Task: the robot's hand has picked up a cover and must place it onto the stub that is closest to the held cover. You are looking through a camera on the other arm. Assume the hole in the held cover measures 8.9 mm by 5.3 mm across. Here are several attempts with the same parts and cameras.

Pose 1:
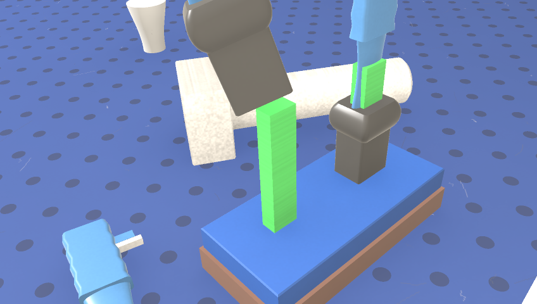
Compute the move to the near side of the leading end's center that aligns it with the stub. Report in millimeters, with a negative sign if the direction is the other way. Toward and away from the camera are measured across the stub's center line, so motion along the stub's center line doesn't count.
-2.4

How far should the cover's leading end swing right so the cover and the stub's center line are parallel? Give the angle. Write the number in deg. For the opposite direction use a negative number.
-18

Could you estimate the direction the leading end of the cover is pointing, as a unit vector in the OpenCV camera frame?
[0.35, 0.79, 0.50]

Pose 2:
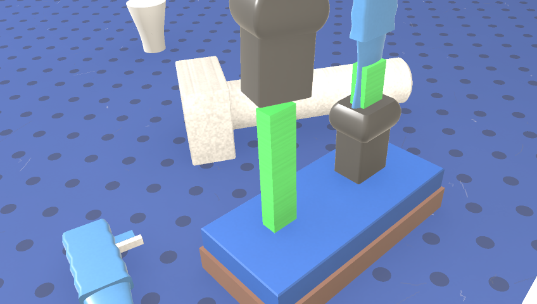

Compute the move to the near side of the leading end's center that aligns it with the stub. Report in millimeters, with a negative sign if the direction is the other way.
0.0

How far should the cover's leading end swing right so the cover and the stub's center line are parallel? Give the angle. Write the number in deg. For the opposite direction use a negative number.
+3

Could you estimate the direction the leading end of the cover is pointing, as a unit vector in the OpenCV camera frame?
[-0.02, 0.85, 0.52]

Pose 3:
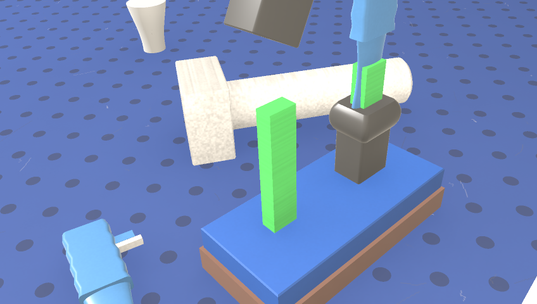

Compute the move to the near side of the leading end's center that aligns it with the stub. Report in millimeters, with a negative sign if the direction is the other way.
-2.3

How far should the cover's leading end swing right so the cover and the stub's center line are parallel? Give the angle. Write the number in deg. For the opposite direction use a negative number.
+20

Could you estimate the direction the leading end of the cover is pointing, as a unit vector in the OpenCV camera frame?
[-0.30, 0.93, 0.22]

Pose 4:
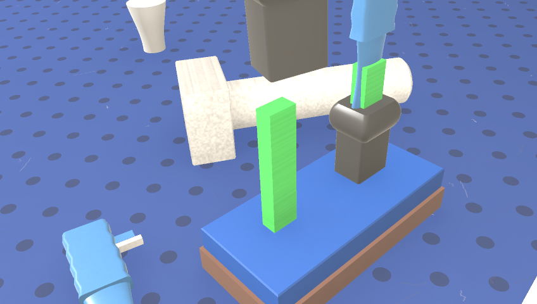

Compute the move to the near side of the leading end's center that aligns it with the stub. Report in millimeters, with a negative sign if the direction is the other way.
-4.5

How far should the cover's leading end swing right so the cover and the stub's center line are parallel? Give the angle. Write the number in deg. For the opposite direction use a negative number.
-2

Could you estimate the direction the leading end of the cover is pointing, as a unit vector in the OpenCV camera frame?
[0.07, 0.82, 0.57]

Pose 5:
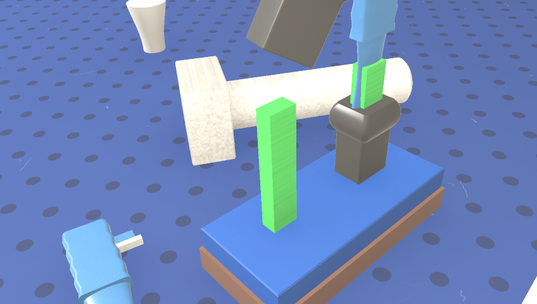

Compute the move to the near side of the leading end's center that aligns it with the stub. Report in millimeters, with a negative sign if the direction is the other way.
+1.8

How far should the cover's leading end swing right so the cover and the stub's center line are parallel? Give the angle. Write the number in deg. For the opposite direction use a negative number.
+26

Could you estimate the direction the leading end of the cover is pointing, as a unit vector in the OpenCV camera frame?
[-0.40, 0.87, 0.28]

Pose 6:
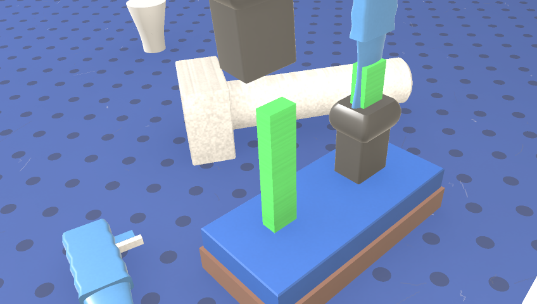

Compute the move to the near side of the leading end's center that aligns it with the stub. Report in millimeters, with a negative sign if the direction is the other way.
-3.2

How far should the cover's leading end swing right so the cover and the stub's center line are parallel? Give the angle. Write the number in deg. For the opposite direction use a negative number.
-3

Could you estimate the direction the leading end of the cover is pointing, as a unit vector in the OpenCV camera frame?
[0.08, 0.79, 0.61]

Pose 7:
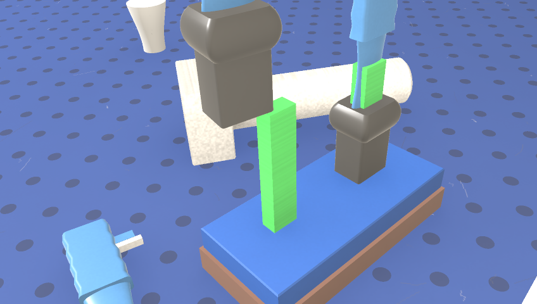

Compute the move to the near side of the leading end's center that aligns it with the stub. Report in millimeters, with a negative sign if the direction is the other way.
-1.8

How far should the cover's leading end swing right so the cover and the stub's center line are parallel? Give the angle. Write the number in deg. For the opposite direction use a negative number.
0

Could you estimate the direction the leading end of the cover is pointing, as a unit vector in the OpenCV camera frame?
[0.04, 0.82, 0.57]

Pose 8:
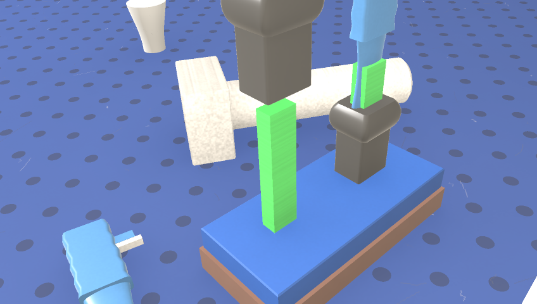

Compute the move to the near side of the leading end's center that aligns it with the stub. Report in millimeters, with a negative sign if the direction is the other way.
0.0

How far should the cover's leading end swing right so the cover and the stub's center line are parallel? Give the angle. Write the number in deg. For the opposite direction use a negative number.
0

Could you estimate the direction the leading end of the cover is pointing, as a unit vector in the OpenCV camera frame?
[0.04, 0.82, 0.57]
